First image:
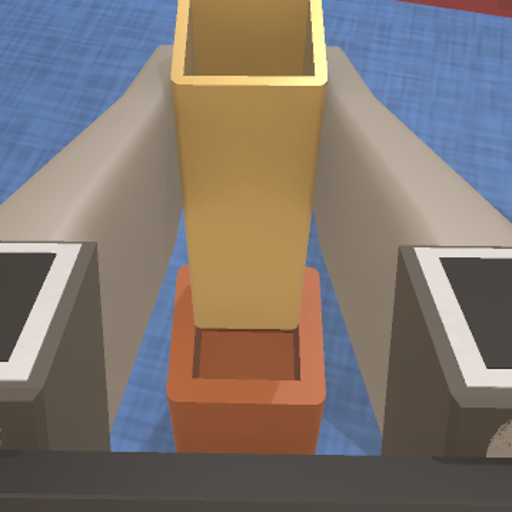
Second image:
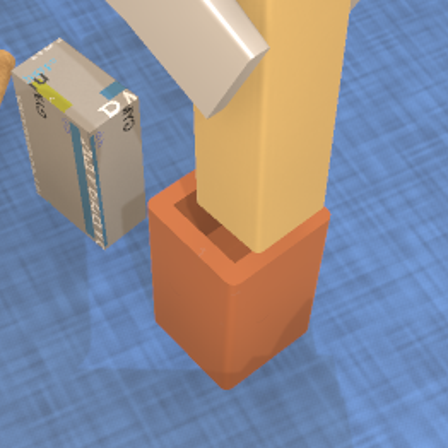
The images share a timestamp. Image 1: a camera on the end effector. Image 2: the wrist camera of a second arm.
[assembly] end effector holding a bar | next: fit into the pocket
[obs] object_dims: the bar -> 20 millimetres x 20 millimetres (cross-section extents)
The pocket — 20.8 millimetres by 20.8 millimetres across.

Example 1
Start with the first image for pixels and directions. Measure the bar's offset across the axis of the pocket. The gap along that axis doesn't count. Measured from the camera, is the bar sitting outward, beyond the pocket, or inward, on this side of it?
Outward
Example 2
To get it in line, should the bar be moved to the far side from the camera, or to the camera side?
To the camera side, 6 mm.
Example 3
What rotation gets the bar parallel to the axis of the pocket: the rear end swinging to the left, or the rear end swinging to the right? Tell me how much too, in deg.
0 degrees
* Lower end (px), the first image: (246, 282)
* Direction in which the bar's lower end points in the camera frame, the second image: [0.03, 0.48, 0.87]
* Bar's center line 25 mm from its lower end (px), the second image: (264, 114)
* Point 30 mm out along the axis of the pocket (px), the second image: (245, 111)
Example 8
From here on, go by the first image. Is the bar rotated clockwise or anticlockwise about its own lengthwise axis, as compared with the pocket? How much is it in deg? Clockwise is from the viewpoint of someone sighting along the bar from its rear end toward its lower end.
1 degree anticlockwise
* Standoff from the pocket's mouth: 8 mm
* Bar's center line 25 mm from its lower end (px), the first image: (247, 210)
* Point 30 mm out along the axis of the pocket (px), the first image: (248, 243)
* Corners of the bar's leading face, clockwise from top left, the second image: (194, 200), (262, 153), (326, 204), (257, 255)
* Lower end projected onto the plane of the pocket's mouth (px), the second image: (258, 225)
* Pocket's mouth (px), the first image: (247, 330)
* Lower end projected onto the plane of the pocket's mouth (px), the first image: (246, 302)
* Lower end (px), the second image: (260, 202)
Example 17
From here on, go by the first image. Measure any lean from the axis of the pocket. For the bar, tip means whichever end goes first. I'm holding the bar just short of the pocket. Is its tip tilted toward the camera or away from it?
Away from the camera.
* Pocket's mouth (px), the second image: (238, 209)
